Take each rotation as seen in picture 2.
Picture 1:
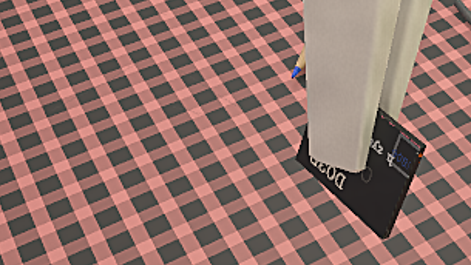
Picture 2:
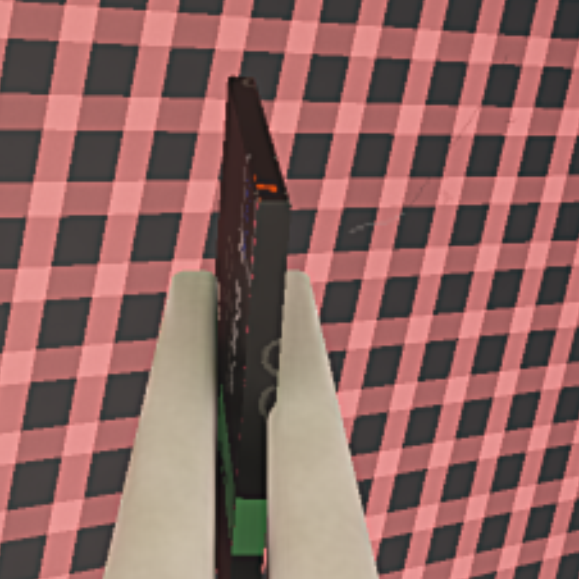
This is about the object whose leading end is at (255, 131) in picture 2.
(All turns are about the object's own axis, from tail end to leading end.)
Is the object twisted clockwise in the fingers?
No
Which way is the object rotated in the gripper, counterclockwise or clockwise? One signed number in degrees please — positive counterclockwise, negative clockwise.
4.8
